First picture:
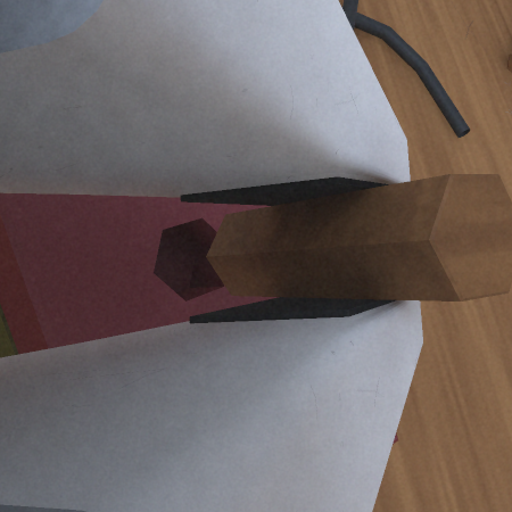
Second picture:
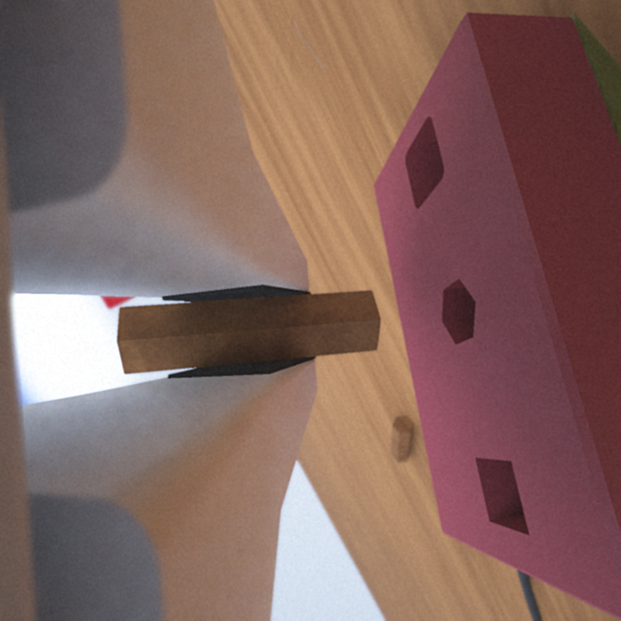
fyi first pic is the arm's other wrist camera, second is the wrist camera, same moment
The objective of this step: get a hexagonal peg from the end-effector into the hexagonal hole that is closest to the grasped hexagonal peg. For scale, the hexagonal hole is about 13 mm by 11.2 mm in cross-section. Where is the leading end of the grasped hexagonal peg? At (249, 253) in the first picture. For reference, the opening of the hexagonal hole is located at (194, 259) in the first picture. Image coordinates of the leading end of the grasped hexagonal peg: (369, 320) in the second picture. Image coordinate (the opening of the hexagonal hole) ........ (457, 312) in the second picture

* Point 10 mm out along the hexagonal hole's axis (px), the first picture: (224, 255)
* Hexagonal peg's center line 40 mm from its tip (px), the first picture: (470, 236)
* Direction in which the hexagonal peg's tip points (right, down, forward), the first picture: [-0.66, 0.07, 0.75]
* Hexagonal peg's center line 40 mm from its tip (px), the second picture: (134, 339)
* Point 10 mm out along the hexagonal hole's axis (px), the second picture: (407, 317)
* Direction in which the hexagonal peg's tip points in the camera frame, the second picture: [0.98, -0.07, 0.20]
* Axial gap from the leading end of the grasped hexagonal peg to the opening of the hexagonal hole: 17.5 mm
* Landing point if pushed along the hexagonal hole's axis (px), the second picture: (458, 311)
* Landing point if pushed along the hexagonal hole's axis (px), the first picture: (192, 259)
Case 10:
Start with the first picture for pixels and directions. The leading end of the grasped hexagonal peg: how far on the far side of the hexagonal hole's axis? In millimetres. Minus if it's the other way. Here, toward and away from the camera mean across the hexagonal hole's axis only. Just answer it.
-0.2
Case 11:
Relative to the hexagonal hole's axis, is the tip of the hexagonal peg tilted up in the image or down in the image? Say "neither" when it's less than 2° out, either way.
neither
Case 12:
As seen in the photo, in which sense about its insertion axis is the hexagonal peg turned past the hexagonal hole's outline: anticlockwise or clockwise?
clockwise
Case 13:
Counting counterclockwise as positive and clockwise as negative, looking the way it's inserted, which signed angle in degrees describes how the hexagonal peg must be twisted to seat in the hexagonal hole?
14°
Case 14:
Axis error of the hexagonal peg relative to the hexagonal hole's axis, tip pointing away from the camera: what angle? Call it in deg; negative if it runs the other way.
+1
